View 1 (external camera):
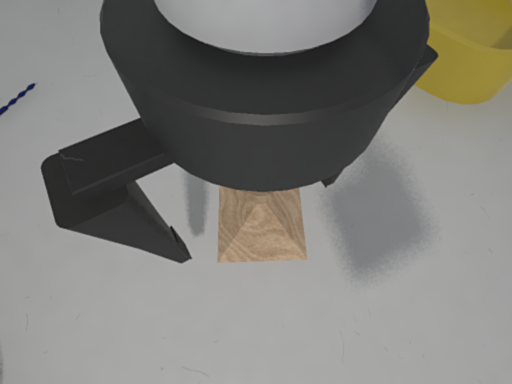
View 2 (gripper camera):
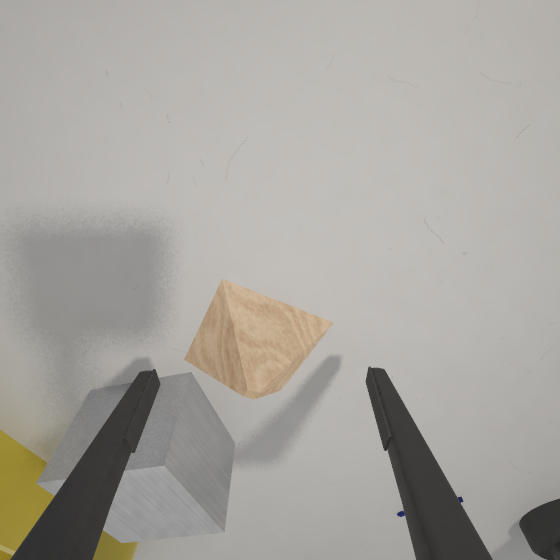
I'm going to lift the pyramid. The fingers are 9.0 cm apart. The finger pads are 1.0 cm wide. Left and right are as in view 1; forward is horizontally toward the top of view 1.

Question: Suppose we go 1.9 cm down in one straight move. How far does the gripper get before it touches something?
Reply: All the way
